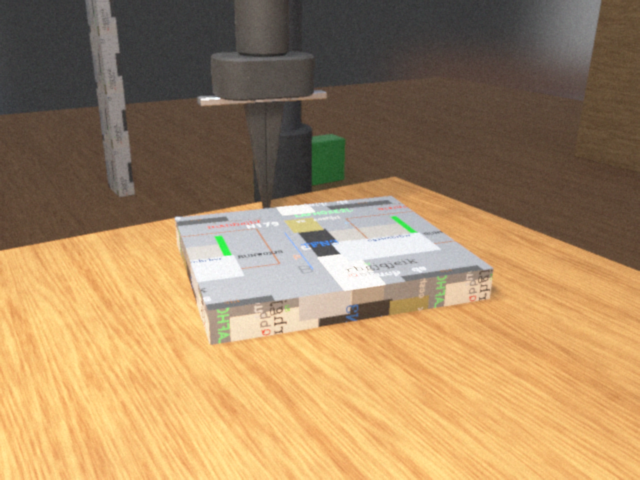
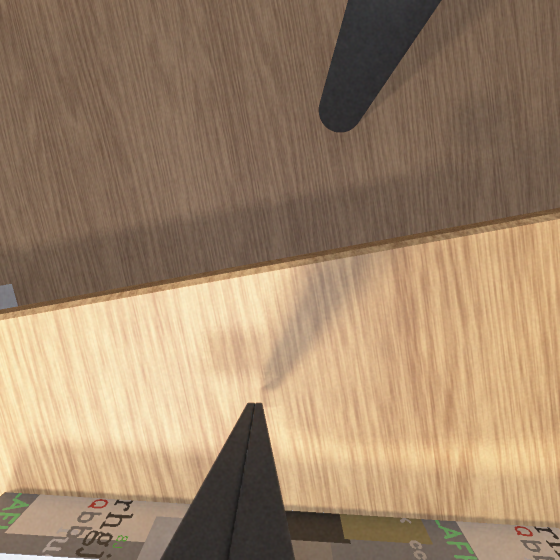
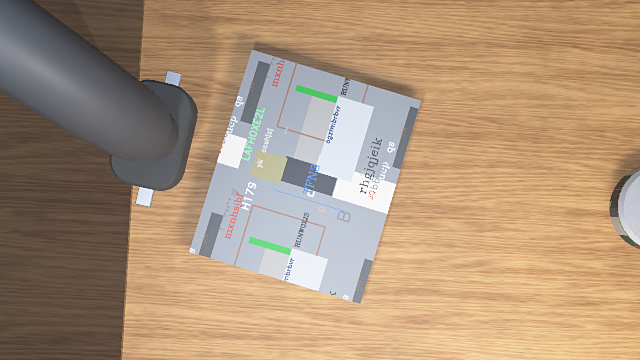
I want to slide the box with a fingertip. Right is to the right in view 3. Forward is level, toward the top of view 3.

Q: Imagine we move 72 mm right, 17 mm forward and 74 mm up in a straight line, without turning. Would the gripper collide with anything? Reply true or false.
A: false
